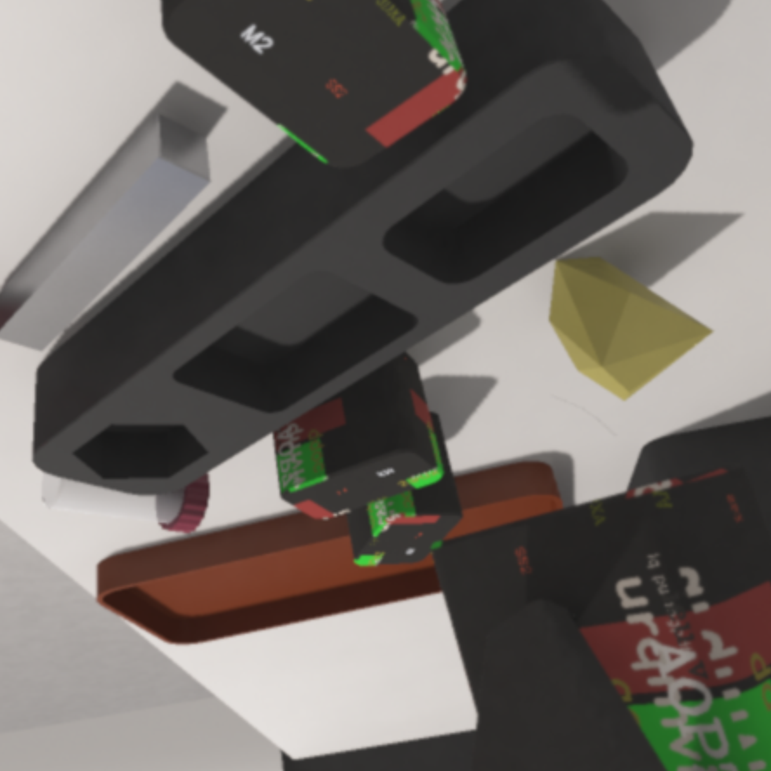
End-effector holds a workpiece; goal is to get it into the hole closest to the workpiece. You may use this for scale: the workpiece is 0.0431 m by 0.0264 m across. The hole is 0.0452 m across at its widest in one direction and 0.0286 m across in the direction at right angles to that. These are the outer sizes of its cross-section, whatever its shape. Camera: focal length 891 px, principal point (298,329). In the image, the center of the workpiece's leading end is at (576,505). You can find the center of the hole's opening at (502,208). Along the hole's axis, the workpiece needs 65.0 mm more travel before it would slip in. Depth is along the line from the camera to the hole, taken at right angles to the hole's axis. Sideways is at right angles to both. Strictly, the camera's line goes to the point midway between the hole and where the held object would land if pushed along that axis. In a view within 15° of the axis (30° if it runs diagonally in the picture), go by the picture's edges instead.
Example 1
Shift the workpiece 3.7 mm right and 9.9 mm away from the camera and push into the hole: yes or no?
No. Tilt the workpiece's rear end 19.2 deg toward the camera, pivoting on its leading end. Roll it 9.6 deg clockwise, as seen from its rear end. Then make that move, and slide it straight in.
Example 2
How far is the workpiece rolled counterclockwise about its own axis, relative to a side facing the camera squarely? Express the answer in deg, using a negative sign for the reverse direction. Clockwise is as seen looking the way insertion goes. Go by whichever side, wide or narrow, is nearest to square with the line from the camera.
34.7
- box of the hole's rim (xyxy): [369, 102, 640, 290]
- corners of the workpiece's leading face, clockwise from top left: (422,545), (658,482), (748,460), (519,521)
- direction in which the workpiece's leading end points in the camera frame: [-0.24, -0.93, 0.27]
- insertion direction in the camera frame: [-0.13, -0.82, 0.56]
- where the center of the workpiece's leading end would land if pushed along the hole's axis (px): (473,183)
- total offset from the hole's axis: 10.6 mm
